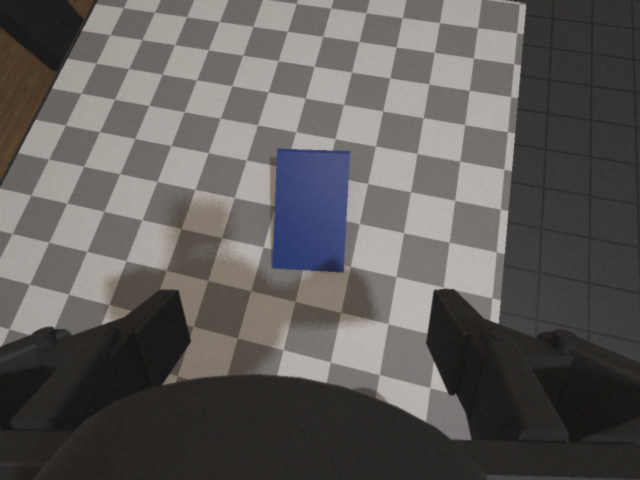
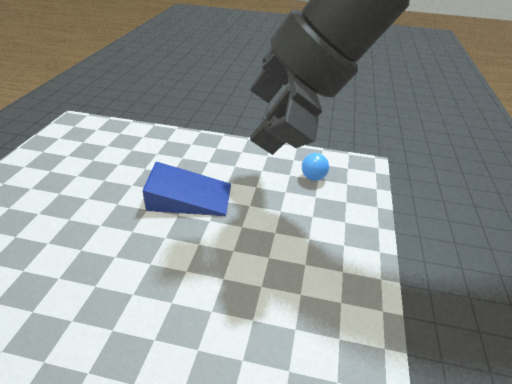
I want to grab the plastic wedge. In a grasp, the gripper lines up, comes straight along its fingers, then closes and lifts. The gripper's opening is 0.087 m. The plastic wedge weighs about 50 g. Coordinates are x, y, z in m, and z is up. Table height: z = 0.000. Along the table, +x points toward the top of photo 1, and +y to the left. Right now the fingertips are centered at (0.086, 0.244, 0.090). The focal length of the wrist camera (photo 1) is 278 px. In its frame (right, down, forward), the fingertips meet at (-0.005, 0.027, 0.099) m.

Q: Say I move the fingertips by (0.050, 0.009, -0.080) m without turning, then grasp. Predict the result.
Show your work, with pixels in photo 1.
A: Open fingertips: (241, 237) and (369, 235)
Their height above the table: 0.010 m
Way in: clear.
The fingers overlap it by 0.004 m from their tips.
Width at the pads: 0.049 m
Once gripped, the pads press on it about 10° from head-on.
Weight: about 50 g
Center of mass: (312, 199)
The pads can hold that.
Answer: It's held firmly, and lifts cleanly.

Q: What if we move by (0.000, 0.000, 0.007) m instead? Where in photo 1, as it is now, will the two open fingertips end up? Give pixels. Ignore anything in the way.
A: (174, 317) and (436, 317)

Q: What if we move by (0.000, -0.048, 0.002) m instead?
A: (318, 316) and (578, 317)

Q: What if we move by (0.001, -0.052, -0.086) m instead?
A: (330, 310) and (465, 311)

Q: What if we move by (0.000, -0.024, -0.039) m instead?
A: (272, 313) and (452, 314)

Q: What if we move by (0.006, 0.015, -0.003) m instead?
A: (154, 299) and (384, 299)

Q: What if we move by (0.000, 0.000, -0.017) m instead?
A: (206, 314) and (414, 315)

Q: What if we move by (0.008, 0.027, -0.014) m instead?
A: (143, 295) and (349, 295)
